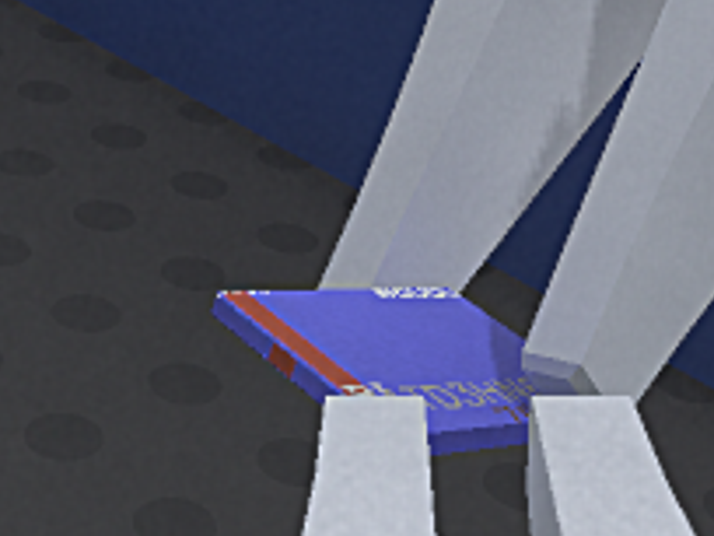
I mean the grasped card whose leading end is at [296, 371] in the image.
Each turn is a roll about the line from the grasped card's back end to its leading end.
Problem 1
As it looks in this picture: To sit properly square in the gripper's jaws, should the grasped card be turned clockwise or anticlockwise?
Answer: Anticlockwise
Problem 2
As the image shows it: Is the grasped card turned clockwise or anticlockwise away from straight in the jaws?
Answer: Clockwise
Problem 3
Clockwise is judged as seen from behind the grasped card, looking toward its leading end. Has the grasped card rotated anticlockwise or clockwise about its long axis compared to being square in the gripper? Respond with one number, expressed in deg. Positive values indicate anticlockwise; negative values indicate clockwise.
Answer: +19
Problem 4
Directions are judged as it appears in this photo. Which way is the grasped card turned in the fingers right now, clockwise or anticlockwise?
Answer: Clockwise
